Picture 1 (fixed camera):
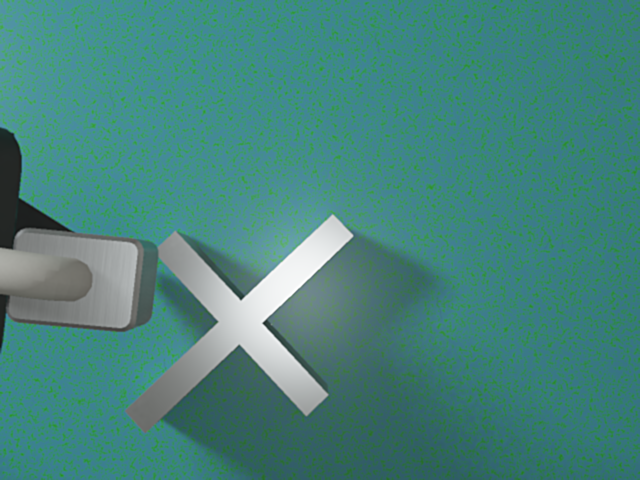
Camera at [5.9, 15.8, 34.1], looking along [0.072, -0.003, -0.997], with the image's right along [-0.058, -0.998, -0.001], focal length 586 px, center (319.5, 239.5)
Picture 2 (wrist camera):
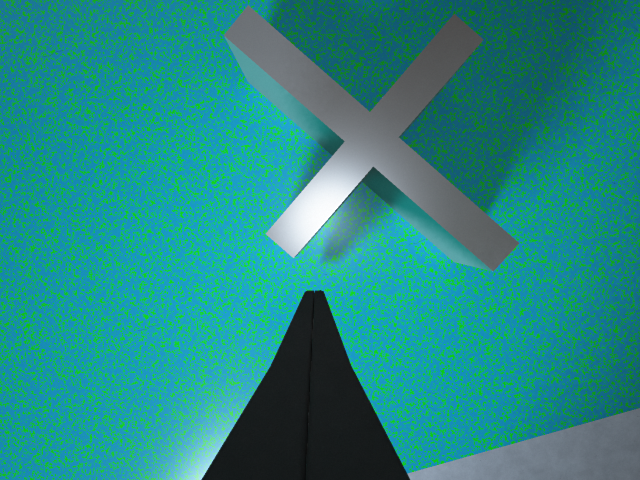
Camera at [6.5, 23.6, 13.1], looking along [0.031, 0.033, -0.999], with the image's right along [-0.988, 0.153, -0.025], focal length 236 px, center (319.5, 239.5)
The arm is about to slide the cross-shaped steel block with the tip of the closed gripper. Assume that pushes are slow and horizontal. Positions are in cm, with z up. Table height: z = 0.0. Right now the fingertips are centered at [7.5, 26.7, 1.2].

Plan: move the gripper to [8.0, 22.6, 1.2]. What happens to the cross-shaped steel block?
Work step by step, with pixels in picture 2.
The push goes from [314, 293] to [292, 215].
In picture 2, it goes mostly up.
The center of mass is at [365, 151].
The push's line passes left of the center of mass.
Pushing up, left of the center of mass, turns it clockwise.
Answer: It slides, and turns clockwise by about 15° (seen from above).
